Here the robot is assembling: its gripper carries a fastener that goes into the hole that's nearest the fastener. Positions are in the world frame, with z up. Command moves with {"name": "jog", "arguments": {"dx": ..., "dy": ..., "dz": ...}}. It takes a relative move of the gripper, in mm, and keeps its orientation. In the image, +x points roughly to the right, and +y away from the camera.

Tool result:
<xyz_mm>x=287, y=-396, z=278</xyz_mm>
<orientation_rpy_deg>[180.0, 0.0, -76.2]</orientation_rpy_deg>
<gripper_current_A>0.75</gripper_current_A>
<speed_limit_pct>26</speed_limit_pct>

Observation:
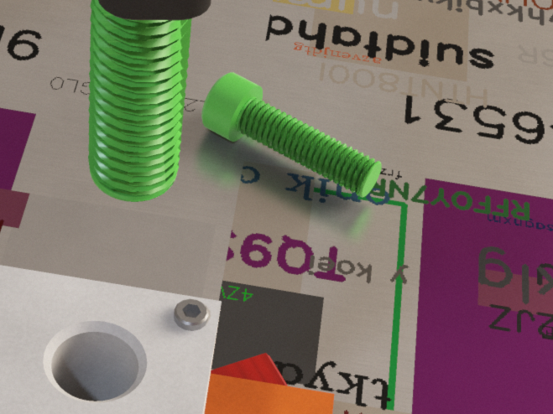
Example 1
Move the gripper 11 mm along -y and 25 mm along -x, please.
{"name": "jog", "arguments": {"dx": -25, "dy": -11, "dz": 0}}
